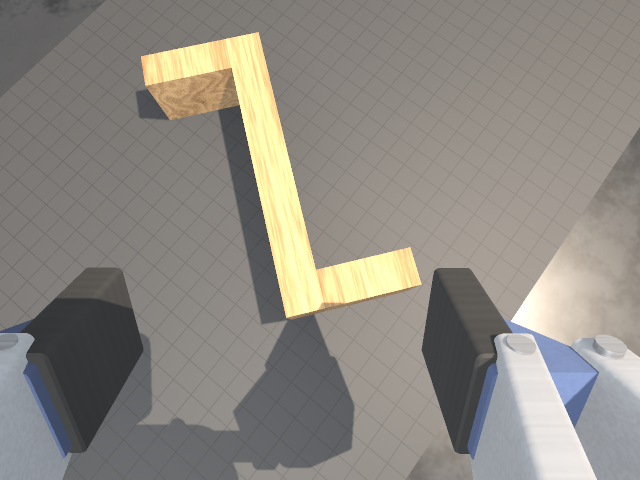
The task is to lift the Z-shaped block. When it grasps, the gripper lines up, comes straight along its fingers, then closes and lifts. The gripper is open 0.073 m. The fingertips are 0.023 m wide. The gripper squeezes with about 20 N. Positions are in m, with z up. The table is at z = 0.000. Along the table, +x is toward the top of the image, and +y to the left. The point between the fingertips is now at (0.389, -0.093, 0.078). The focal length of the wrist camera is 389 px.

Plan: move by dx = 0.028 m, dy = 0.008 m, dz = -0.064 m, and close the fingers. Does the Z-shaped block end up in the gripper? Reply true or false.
false
